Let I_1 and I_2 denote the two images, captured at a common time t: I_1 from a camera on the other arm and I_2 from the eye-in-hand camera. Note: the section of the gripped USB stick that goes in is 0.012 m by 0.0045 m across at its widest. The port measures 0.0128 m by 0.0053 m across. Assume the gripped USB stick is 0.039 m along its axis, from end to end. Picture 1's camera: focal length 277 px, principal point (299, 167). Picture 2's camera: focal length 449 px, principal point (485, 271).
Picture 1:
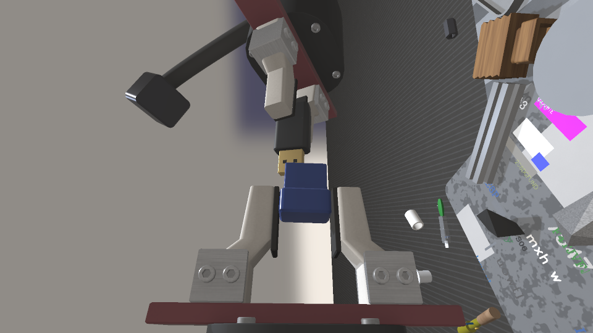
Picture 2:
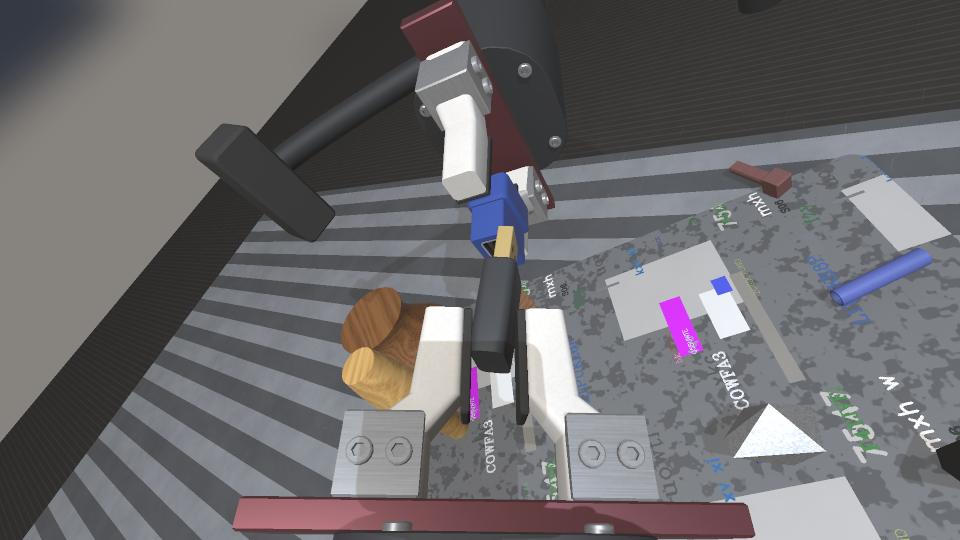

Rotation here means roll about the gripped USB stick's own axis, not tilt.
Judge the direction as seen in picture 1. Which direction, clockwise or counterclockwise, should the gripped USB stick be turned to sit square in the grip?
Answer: Counterclockwise
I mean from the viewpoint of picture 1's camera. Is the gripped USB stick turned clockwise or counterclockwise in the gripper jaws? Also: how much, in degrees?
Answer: Clockwise, 11°
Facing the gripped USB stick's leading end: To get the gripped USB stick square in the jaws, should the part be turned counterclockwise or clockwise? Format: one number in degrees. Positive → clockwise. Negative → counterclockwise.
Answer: -11
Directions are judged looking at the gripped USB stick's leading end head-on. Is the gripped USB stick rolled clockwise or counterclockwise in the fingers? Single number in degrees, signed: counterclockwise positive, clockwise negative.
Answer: -11
